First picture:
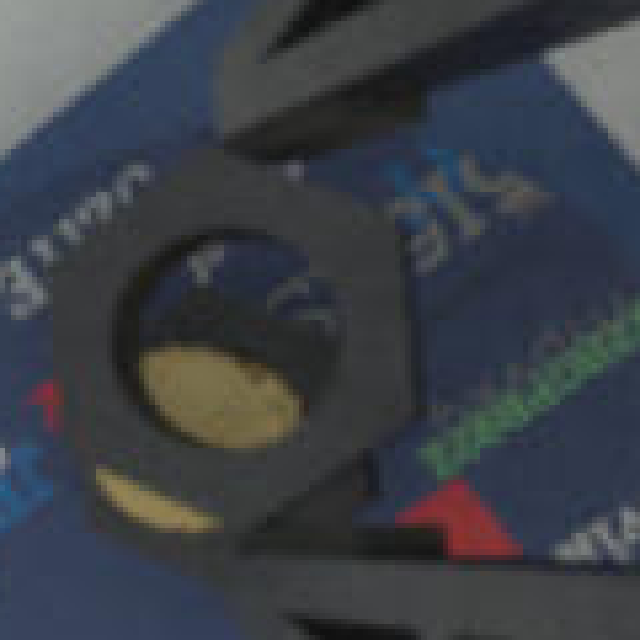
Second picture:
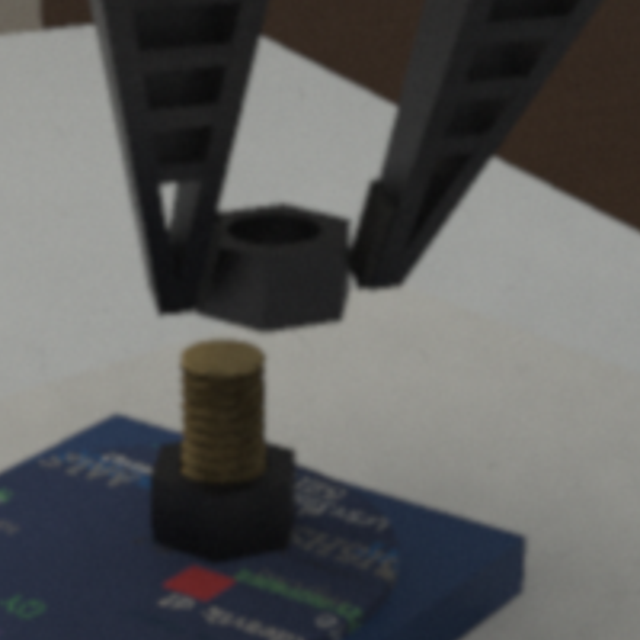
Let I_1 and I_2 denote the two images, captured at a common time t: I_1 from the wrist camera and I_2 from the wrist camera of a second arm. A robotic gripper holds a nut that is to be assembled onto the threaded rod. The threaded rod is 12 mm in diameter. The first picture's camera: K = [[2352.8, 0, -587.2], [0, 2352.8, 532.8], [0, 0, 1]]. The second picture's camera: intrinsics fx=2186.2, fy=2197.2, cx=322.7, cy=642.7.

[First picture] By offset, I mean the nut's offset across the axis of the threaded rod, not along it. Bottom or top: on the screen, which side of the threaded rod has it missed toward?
top
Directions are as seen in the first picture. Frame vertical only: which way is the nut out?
Toward the top
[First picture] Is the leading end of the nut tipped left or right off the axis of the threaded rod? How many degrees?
0°
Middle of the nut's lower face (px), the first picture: (246,344)
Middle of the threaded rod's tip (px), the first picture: (180,439)
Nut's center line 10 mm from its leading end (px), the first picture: (224,338)
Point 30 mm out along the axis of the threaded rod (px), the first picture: (94,439)
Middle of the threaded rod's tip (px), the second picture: (222,353)
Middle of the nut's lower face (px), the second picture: (274,304)
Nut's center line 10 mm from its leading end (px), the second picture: (273,230)
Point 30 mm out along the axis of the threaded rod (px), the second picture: (220,134)
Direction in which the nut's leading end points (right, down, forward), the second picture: [-0.01, 0.87, 0.49]
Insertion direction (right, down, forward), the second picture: [-0.01, 0.87, 0.49]
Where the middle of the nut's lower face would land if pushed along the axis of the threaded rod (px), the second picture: (274,362)
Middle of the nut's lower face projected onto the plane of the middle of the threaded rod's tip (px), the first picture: (263,349)
